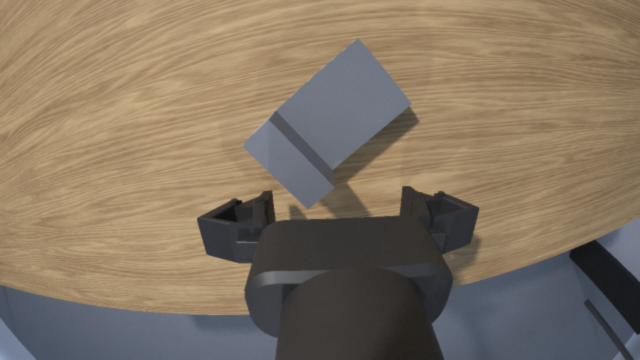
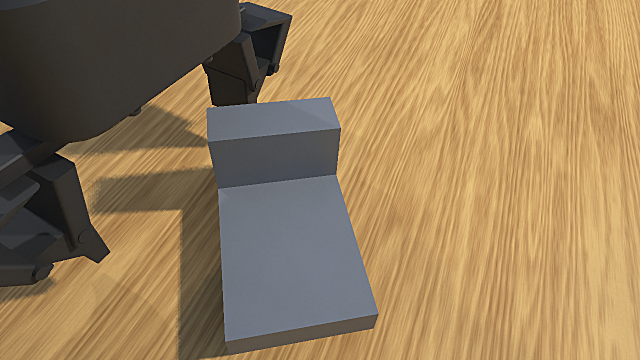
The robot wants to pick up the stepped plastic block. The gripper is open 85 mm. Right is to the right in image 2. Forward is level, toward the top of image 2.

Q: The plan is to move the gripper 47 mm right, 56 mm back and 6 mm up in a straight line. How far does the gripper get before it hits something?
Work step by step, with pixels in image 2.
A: Path of the gripper's tip: (169, 166) to (268, 281)
Height above the table: 18 mm to 24 mm
After 19 mm, a finger hits the stepped plastic block at (276, 102).
Answer: About 19 mm
